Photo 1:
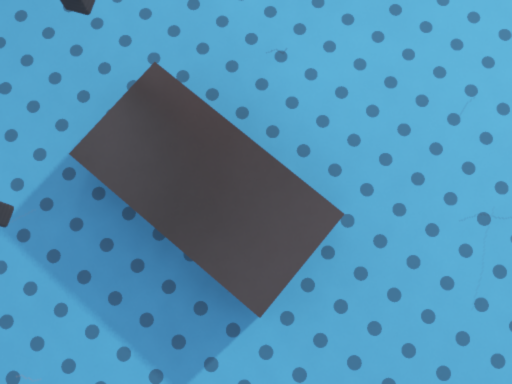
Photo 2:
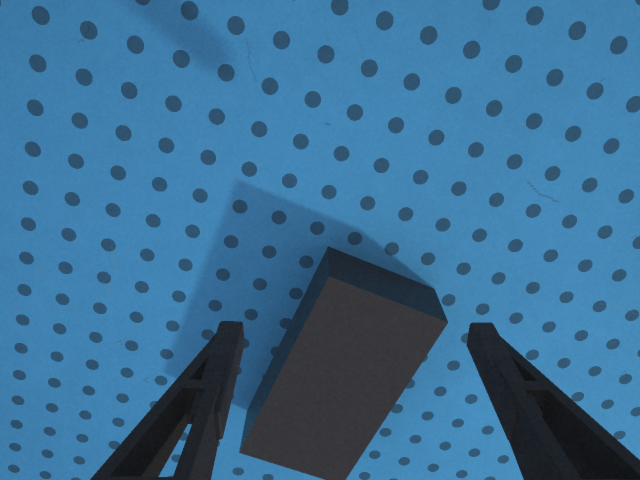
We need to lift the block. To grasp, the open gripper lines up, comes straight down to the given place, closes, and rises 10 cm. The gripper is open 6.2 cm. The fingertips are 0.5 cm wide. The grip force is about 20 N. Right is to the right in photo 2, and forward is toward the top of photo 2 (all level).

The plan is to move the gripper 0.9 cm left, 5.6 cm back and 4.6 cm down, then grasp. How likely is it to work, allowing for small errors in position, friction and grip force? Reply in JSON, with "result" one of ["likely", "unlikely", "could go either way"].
{"result": "likely"}

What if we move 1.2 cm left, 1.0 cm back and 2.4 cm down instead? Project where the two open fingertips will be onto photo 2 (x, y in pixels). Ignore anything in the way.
(218, 317) and (407, 318)
